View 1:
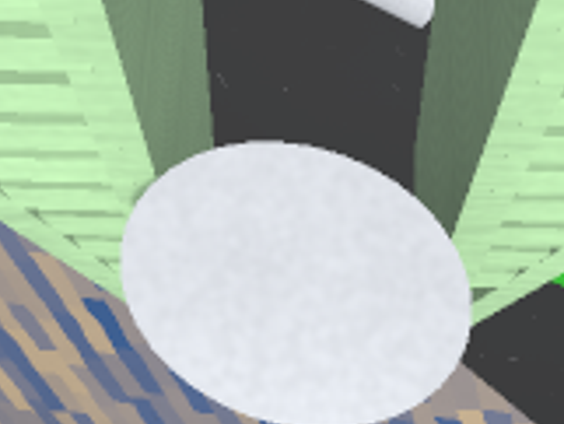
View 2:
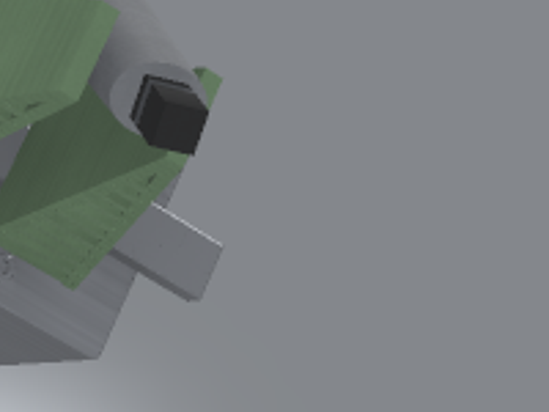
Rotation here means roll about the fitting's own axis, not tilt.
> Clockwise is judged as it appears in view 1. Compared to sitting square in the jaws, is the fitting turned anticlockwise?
no
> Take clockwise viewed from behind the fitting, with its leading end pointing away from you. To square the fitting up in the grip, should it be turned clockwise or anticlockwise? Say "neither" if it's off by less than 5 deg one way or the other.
anticlockwise
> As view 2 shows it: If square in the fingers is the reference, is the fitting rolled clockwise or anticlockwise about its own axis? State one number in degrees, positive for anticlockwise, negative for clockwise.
17
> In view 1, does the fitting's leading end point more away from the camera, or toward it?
away
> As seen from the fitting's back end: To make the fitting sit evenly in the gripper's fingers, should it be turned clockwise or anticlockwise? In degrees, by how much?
17 deg anticlockwise
